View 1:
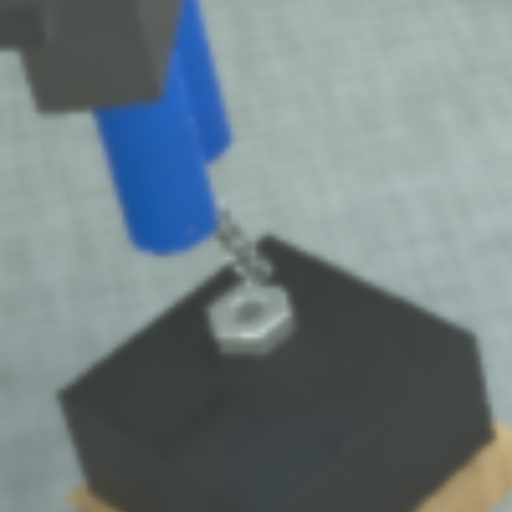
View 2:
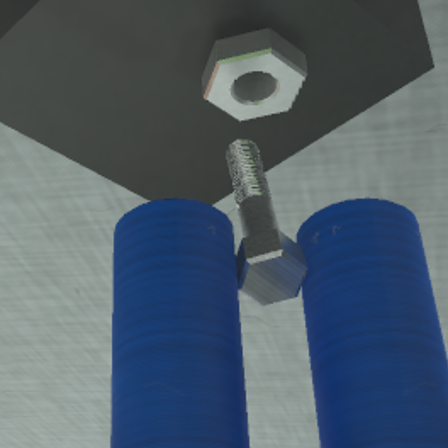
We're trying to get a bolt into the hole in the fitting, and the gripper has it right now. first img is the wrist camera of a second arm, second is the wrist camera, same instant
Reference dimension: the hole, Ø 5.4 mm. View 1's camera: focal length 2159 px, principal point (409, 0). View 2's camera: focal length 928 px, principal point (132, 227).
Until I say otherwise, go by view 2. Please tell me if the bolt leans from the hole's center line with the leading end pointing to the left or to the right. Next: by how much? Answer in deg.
4° left
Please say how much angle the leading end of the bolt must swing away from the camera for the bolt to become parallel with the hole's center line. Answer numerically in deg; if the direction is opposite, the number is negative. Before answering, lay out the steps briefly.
If it were straight, the bolt would be seen about 51° from end-on
It's seen about 31° from end-on
Its back end leans 51 - 31 = 20° nearer to the camera, so its leading end points further from the camera
Answer: -20
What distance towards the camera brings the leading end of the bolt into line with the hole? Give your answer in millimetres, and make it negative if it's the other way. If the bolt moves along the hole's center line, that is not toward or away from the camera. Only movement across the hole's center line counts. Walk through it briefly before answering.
View 2: leading end at (242, 152), hole at (254, 88)
View 1: leading end at (259, 275), hole at (248, 308)
Let g be the gap along the axis, d the offset away from view 2's camera, and s the offset to the right in view 2
s ≈ -2.2 mm
In view 2 it looks 7.4 mm out along the axis: 0.73 g + 0.68 d + 0.01 s = 7.4
In view 1 it looks 2.8 mm across the axis (right is positive): 1.0 d + 0.09 s = 2.8
Solving: g = 7.4 mm, d = 3.0 mm
Answer: 3.0
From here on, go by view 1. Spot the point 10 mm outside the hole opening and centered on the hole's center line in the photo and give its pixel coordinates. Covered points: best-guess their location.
(234, 255)
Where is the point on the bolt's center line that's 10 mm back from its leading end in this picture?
(222, 226)
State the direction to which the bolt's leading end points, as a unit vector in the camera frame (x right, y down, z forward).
[0.51, 0.75, 0.43]
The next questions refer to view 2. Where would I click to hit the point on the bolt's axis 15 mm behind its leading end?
(258, 221)
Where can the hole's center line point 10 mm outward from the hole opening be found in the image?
(261, 152)
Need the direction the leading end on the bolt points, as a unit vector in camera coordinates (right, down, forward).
[-0.02, -0.56, 0.83]
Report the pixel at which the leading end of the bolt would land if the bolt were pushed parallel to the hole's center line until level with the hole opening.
(238, 107)
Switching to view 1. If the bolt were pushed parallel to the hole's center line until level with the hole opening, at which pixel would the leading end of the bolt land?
(269, 313)
